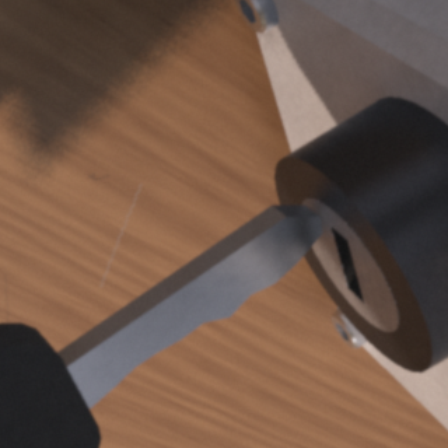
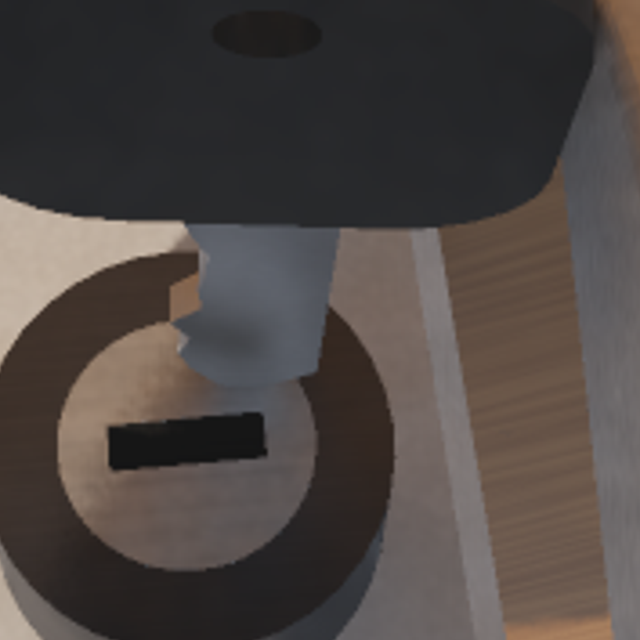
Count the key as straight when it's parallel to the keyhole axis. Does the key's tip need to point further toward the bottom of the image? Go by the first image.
Yes

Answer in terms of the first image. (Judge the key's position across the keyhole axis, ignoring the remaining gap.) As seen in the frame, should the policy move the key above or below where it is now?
Below

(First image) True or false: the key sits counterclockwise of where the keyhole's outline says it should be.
False.

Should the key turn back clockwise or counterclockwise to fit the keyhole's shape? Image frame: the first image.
counterclockwise

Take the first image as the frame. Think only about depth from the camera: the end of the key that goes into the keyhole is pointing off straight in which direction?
Away from the camera
